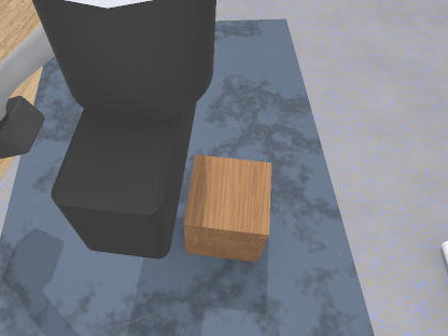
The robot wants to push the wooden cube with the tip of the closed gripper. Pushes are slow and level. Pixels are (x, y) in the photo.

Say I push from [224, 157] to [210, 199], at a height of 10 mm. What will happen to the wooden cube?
It slides, and turns counterclockwise by about 15° (seen from above).
